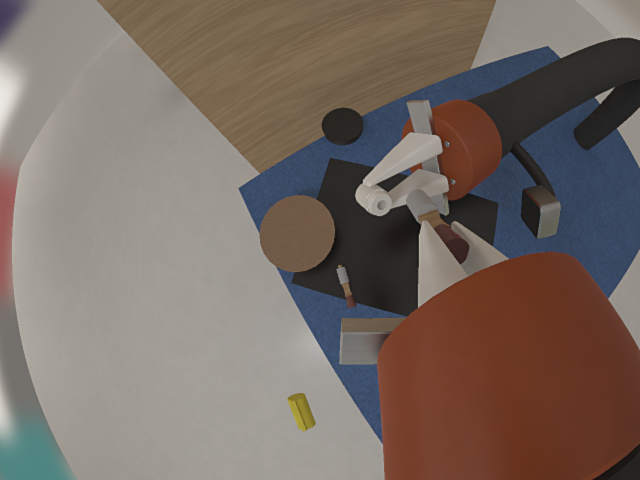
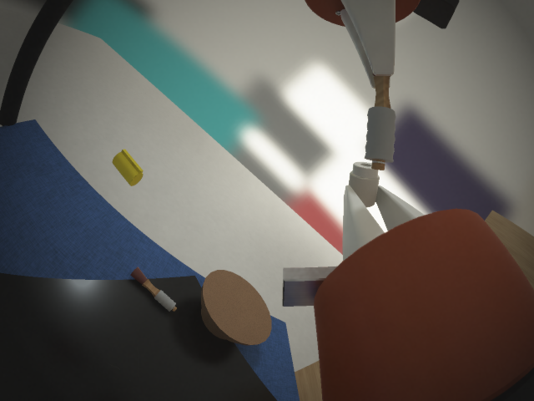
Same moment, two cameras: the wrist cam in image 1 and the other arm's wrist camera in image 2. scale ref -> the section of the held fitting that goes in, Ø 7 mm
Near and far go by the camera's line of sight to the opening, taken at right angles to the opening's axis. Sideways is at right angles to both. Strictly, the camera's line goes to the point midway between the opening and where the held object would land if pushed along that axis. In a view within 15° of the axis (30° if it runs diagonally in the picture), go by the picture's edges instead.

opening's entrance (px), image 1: (381, 205)
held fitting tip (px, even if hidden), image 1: (415, 197)
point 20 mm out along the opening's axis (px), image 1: (396, 216)
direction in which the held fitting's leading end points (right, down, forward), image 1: [0.02, -0.49, 0.87]
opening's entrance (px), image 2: (366, 164)
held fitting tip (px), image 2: (377, 169)
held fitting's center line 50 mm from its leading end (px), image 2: (381, 80)
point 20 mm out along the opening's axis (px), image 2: (369, 133)
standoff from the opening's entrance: 4 mm
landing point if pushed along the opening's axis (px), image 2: (376, 177)
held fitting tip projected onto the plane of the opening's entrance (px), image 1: (411, 195)
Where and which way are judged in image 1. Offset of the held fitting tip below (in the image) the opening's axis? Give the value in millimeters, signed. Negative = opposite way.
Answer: -18
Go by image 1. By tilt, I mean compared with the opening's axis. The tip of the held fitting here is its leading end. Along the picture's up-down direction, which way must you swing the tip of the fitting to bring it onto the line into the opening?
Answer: Downward
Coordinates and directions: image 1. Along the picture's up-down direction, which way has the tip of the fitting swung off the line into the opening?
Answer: Upward
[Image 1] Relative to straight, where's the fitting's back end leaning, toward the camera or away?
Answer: It's leaning toward the camera.
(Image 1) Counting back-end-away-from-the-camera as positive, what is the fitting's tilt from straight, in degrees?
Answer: -15.3 degrees
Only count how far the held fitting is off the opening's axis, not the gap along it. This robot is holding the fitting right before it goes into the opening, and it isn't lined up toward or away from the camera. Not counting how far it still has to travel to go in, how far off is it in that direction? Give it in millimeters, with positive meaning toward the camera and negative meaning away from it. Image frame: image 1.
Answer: -17 mm
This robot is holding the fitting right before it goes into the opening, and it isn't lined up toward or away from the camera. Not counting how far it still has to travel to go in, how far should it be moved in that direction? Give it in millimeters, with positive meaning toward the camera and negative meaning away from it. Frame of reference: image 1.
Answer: +17 mm
